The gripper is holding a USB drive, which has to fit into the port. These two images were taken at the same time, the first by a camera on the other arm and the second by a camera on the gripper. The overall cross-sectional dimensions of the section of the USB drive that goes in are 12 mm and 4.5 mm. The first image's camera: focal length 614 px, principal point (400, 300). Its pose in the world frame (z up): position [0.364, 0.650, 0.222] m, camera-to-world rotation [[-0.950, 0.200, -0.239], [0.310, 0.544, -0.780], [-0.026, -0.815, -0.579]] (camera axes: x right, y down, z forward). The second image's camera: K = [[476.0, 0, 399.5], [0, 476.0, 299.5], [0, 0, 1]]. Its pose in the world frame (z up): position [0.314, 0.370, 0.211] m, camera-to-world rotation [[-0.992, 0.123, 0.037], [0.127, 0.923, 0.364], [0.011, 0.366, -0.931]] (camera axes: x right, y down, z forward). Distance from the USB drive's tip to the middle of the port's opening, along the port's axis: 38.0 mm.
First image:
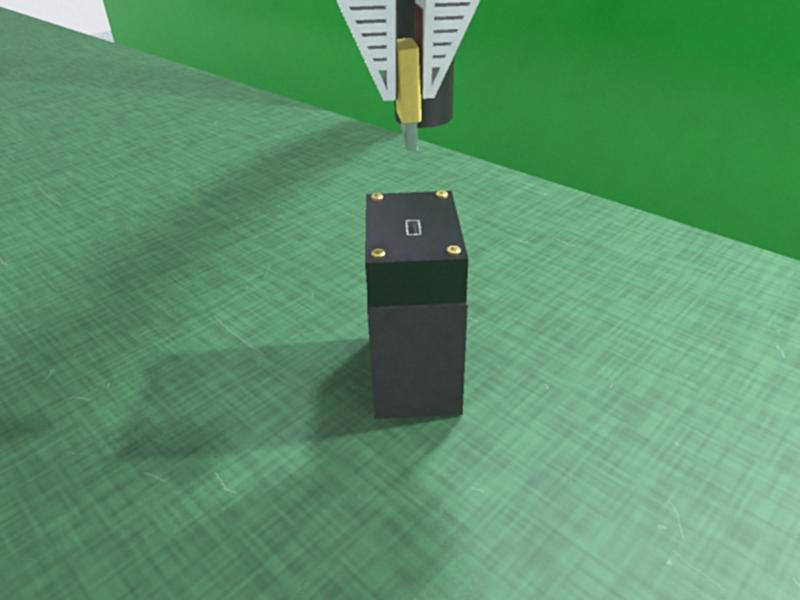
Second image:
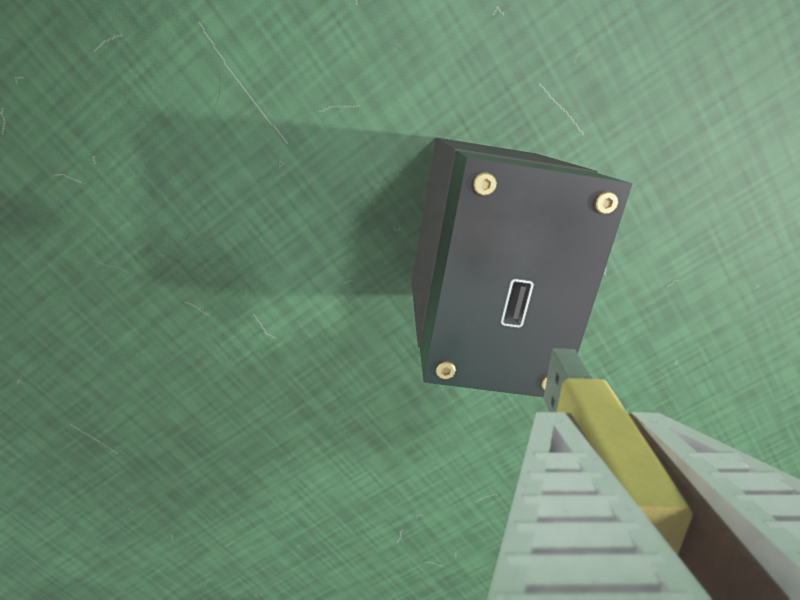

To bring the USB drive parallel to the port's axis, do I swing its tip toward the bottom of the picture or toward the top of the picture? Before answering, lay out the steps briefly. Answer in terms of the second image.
Tip at (558, 374)
20 mm back along its center line: (593, 442)
If it were straight, that would be at (598, 437)
The difference has a component of 4.4 px toward the bottom of the picture
At about 5.2 px/mm, that's 4.4 / 5.2 = 0.8 mm
Its back end leans asin(0.8 / 20) = 2° that way, so its tip points toward the top of the picture
Answer: Down
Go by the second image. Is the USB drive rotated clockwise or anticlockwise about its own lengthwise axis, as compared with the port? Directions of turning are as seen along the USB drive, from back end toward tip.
Anticlockwise
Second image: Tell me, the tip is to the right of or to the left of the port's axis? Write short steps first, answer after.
Tip at (558, 374), port at (517, 303)
Gap along the axis ≈ 38.0 mm
Pushed straight in, it lands at (514, 303)
Its miss has a component of 3.0 px to the left
Scale that way ≈ 3.64 px/mm
Offset = 3.0 / 3.64 = 0.8 mm
Answer: Left
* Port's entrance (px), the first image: (413, 227)
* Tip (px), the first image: (410, 145)
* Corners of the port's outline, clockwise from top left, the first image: (406, 220), (418, 220), (420, 234), (408, 234)
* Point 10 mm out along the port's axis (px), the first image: (412, 207)
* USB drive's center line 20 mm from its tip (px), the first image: (407, 96)
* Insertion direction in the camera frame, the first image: [0.03, 0.82, 0.58]
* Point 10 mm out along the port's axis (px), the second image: (526, 318)
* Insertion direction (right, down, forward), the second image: [-0.01, -0.37, 0.93]
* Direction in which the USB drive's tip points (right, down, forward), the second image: [0.02, -0.41, 0.91]
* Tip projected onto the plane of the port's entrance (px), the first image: (411, 227)
